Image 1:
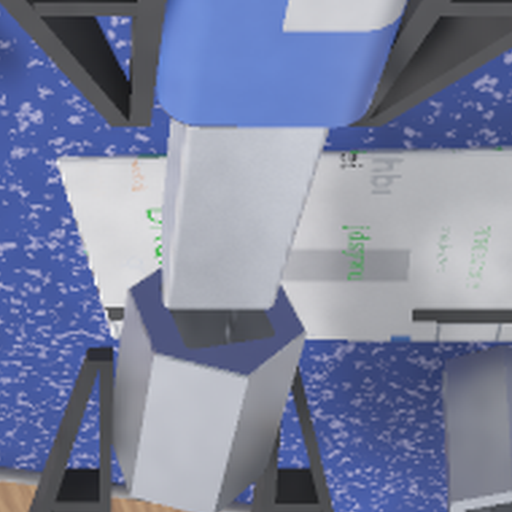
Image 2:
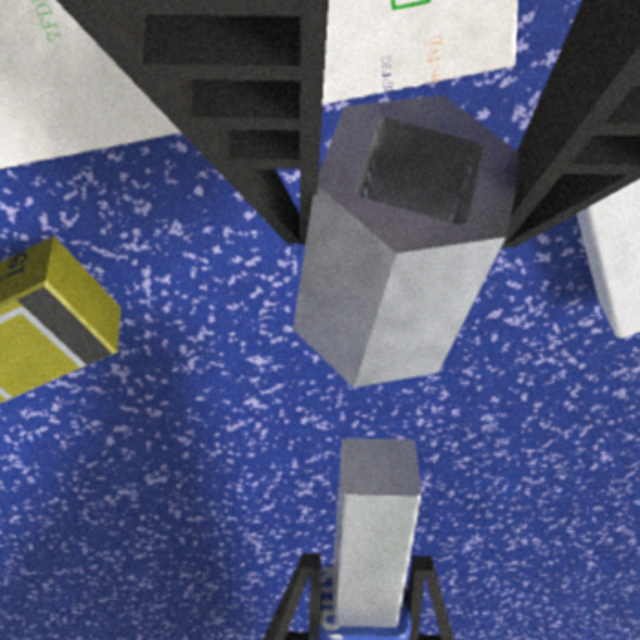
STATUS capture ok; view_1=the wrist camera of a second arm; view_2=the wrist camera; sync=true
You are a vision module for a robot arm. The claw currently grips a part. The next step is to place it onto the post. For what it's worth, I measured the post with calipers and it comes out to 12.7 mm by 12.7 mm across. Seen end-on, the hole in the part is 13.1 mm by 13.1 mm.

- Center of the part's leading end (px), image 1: (216, 309)
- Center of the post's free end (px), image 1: (216, 258)
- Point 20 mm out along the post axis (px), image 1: (202, 328)
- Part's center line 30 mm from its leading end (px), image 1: (188, 443)
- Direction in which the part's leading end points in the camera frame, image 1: [0.08, -0.69, -0.72]
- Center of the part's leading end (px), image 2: (374, 317)
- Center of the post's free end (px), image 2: (380, 466)
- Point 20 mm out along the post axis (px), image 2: (391, 378)
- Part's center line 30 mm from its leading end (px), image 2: (417, 181)
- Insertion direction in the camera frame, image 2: [0.00, 0.74, 0.68]
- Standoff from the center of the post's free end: 27 mm
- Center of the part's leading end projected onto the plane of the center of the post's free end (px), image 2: (363, 439)
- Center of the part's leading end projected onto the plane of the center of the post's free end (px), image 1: (237, 213)
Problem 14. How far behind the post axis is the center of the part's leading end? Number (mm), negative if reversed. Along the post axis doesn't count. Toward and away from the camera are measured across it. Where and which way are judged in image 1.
6
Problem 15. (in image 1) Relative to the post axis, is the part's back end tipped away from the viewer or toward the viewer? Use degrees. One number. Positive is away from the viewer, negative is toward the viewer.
-20
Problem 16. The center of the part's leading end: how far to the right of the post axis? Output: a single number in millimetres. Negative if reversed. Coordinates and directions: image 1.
1
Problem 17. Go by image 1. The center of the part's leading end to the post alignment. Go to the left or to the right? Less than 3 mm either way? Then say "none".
none
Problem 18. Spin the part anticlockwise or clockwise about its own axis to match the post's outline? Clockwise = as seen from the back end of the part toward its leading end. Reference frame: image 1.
Anticlockwise
